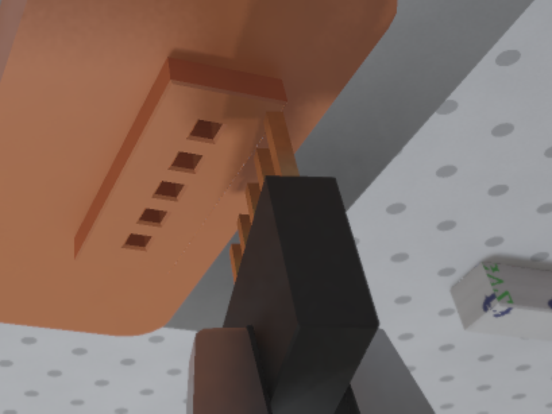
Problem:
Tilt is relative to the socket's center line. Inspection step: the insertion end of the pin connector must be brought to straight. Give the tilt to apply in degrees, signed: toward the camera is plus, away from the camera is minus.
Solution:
4°
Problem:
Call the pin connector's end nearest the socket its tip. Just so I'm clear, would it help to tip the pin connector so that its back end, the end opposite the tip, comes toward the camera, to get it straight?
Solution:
No
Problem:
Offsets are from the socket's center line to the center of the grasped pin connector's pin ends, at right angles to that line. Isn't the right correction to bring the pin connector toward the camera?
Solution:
No
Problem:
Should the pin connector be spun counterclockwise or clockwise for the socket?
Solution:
Clockwise
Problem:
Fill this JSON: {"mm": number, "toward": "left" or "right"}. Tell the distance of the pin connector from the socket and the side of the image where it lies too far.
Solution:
{"mm": 13, "toward": "right"}
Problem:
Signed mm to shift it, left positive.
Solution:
13 mm
